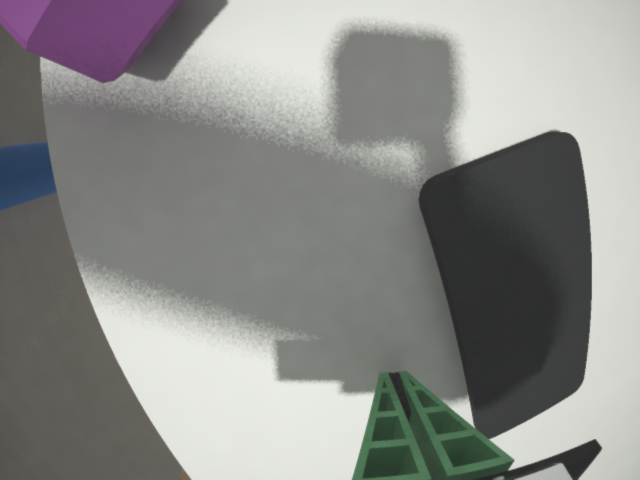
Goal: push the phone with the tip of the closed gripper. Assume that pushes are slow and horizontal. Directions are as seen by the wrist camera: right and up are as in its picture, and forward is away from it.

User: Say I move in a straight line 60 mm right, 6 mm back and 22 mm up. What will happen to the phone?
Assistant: It slides along with almost no turn.

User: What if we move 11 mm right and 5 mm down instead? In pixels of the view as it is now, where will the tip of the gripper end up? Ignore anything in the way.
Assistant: [414, 385]

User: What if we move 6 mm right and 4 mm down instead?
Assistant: [403, 384]
